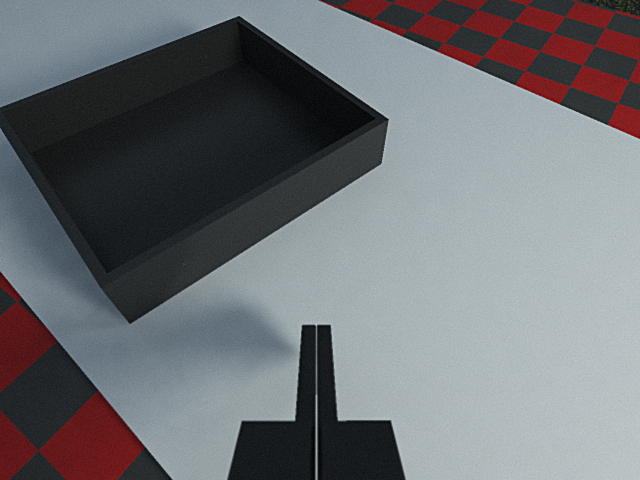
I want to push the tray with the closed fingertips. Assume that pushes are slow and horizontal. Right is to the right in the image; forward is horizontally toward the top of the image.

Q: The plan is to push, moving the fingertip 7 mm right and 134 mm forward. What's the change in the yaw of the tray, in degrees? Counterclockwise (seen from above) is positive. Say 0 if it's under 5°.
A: 26

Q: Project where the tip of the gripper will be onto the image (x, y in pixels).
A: (331, 99)
